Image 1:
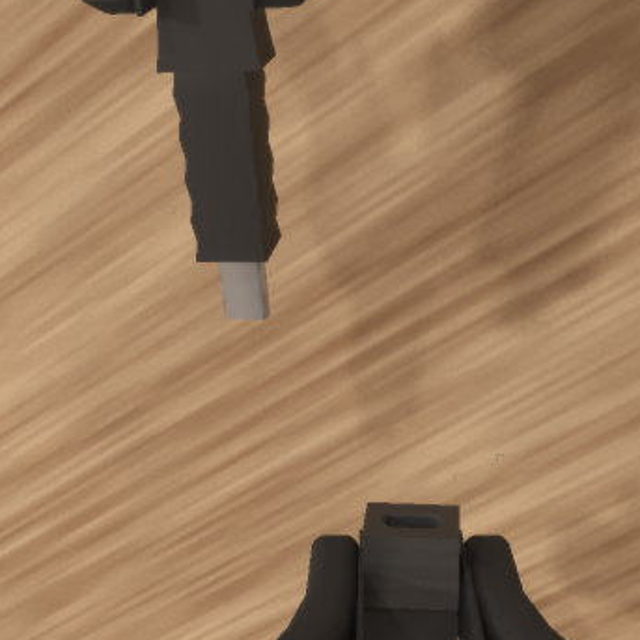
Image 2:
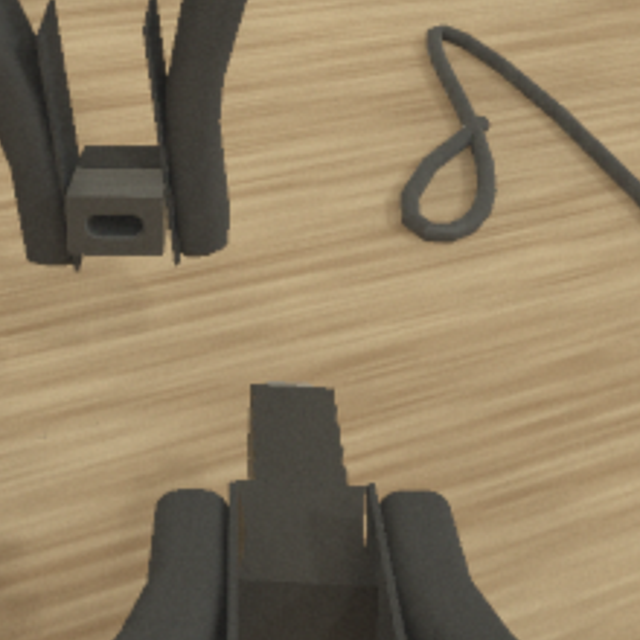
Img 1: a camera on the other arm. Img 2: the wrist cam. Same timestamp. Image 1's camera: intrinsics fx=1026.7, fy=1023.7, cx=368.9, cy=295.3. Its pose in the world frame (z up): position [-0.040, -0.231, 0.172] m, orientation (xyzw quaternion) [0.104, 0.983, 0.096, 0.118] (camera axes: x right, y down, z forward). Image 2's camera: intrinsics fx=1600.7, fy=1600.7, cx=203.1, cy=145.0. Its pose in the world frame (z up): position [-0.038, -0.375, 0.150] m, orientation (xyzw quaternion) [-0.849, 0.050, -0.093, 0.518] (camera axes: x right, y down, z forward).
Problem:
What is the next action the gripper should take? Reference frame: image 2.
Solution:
Tilt the held part's rear end 6° further from the camera, pivoting on its tip. Twist it 3° anticlockwise, as seen from its rear end. Move the held part 27.1 mm to the left and 8.6 mm nearer to the camera. Then push it straight in.

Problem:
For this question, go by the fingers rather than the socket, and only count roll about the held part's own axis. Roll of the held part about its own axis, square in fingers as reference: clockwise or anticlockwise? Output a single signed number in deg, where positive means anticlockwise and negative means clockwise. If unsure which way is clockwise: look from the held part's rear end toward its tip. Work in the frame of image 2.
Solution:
-3
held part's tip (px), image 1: (247, 316)
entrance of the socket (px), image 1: (412, 520)
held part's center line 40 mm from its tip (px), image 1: (216, 54)
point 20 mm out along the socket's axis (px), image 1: (412, 398)
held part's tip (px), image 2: (287, 389)
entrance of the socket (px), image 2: (114, 226)
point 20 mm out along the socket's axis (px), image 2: (99, 281)
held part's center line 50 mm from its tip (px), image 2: (302, 570)
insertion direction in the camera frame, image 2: [0.05, -0.33, 0.94]
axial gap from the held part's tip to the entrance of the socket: 27.3 mm
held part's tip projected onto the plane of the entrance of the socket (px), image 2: (288, 303)
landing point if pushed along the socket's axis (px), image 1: (256, 473)

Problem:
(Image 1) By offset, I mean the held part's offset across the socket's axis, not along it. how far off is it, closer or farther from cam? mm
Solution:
farther, 15.5 mm

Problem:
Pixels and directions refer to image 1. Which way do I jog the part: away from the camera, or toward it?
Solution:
toward

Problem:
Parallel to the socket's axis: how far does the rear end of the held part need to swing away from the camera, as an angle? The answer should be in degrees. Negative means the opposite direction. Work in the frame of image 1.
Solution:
6
